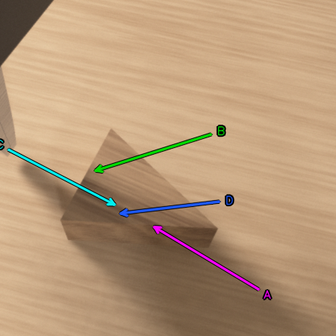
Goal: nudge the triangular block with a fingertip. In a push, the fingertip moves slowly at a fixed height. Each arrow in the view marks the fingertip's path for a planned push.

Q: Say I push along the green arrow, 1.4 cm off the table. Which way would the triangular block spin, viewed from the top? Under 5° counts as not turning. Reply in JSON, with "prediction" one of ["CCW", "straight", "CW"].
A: {"prediction": "CCW"}
